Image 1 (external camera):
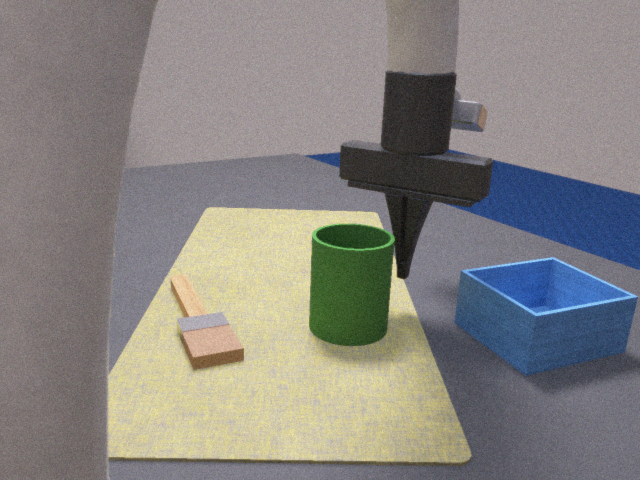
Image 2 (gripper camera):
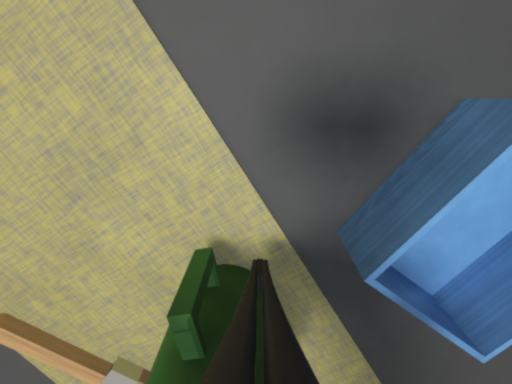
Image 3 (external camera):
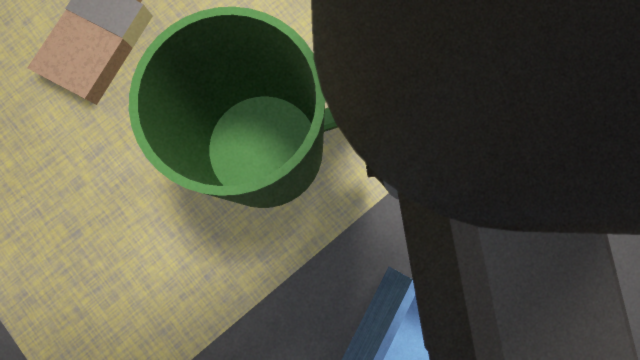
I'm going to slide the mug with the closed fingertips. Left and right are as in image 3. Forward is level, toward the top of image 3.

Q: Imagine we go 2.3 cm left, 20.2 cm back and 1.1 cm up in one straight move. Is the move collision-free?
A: No
